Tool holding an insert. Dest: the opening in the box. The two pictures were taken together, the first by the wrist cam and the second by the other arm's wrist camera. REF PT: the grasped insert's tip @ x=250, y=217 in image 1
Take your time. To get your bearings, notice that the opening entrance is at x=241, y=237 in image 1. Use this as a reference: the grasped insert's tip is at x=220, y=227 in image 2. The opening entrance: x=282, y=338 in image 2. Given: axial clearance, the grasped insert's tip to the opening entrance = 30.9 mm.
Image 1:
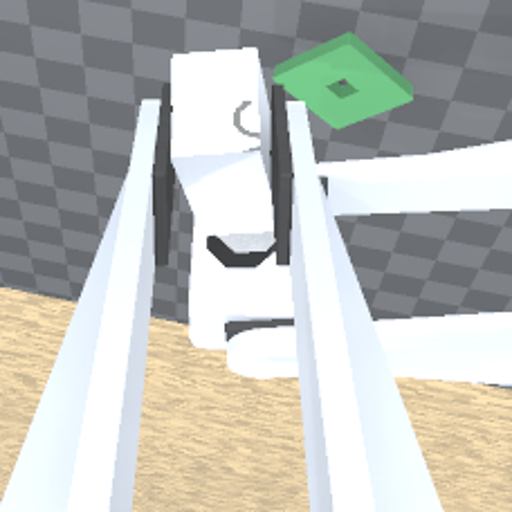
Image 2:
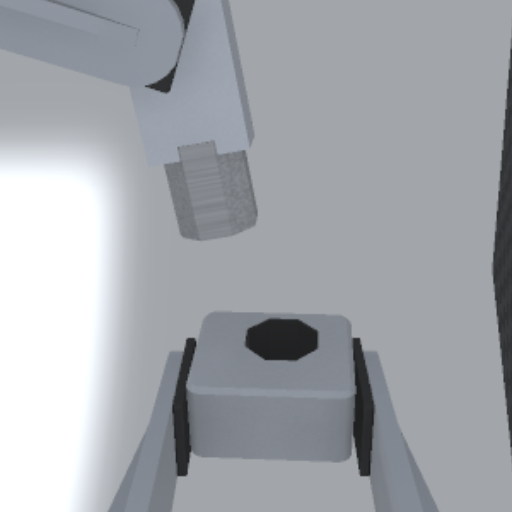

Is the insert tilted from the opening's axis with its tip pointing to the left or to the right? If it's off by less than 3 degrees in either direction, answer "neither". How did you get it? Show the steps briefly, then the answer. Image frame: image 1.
Tip at x=250, y=217
50 mm back along its center line: x=218, y=113
If it were straight, that would be at x=256, y=73
The difference has a component of 36.3 px to the left
At about 5.23 px/mm, that's 36.3 / 5.23 = 6.9 mm
Its rear end leans asin(6.9 / 50) = 8° that way, so its tip points to the right
Answer: right
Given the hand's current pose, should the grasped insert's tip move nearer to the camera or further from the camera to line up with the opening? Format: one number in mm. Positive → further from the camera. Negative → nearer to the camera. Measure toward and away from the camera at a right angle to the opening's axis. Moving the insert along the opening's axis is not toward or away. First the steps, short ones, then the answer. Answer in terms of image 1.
Image 1: tip at x=250, y=217, opening at x=241, y=237
Image 2: tip at x=220, y=227, opening at x=282, y=338
Let g be the gap along the axis, d the offset away from image 1's camera, and s the offset to the right in image 1
s ≈ 2.1 mm
In image 1 it looks 4.6 mm out along the axis: 0.53 g + 0.85 d - 0.01 s = 4.6
In image 2 it looks 24.7 mm out along the axis: 0.82 g - 0.03 d - 0.57 s = 24.7
Solving: g = 31.1 mm, d = -13.9 mm
Answer: +13.9
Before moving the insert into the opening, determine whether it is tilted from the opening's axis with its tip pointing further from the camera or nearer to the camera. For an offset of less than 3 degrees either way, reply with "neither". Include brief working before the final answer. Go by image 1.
Tip at x=250, y=217
50 mm back along its center line: x=218, y=113
If it were straight, that would be at x=256, y=73
The difference has a component of 37.7 px nearer to the camera
At about 4.03 px/mm, that's 37.7 / 4.03 = 9.4 mm
Its rear end leans asin(9.4 / 50) = 11° that way, so its tip points further from the camera
Answer: further
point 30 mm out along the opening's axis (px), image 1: x=243, y=169
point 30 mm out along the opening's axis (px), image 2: x=282, y=228
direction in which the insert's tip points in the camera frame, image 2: [0.18, 0.93, 0.32]
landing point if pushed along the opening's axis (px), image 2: x=225, y=341
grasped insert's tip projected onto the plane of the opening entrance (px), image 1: x=247, y=286
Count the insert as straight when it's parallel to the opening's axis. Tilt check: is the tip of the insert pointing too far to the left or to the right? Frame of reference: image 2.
right
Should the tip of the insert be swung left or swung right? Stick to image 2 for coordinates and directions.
It should be swung left.
